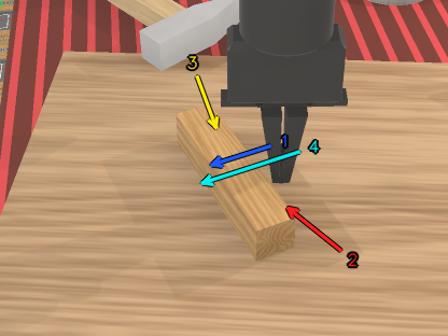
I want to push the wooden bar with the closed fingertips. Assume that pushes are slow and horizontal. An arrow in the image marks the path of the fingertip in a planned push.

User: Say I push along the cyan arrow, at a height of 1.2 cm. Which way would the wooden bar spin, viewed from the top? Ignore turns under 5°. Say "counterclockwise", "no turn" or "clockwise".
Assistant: counterclockwise
